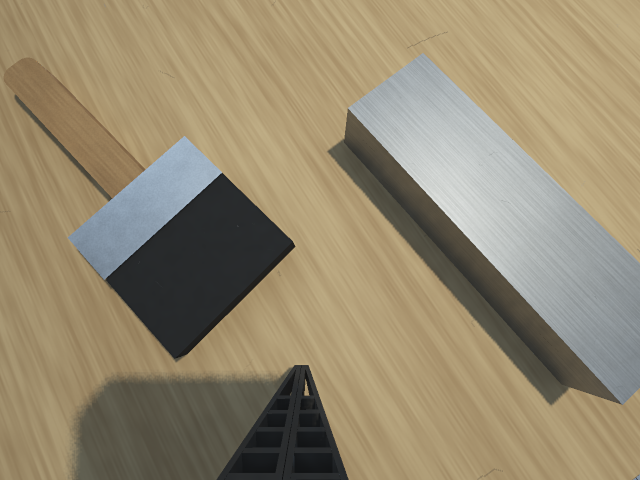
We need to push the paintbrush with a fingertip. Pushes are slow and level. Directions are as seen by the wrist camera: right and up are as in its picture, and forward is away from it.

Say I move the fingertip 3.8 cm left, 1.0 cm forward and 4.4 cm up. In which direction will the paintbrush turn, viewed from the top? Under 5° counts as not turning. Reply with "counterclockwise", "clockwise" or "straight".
straight

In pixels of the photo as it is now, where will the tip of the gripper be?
(216, 258)

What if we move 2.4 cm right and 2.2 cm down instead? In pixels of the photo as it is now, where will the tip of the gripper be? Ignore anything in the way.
(359, 424)
